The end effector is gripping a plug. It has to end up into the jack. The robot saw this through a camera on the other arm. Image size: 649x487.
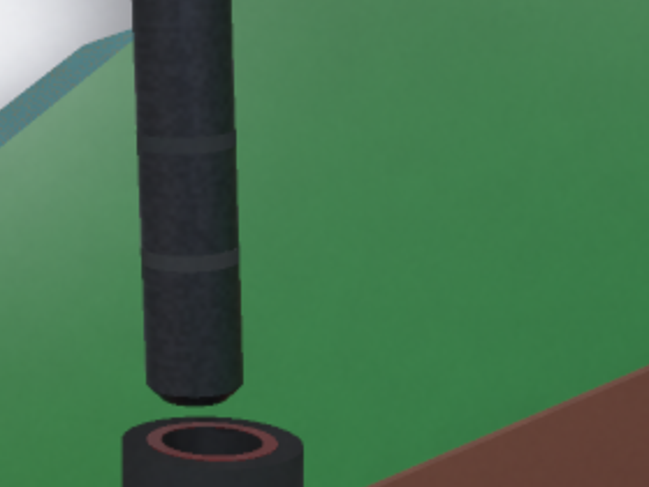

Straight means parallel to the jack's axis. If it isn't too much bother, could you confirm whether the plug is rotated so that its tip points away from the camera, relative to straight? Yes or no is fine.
Yes

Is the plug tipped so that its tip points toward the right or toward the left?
Its tip points toward the right.

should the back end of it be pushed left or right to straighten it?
right

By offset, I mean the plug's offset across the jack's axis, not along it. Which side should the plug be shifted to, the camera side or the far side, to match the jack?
The camera side, 0.9 mm.

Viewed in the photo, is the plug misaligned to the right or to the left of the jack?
Left

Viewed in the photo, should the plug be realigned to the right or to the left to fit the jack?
Right

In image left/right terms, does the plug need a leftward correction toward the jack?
No
